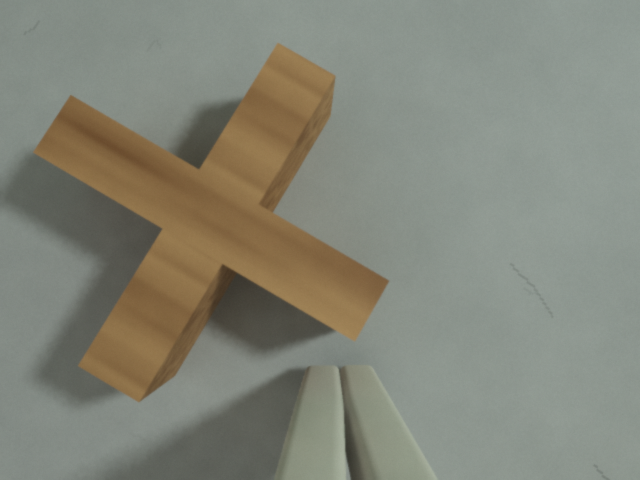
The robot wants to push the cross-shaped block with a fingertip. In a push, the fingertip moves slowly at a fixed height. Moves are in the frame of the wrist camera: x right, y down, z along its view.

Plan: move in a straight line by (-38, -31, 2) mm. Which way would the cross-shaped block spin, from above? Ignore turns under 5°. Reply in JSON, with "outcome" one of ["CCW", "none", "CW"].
{"outcome": "CW"}

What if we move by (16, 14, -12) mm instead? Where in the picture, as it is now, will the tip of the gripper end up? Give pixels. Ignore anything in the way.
(414, 470)
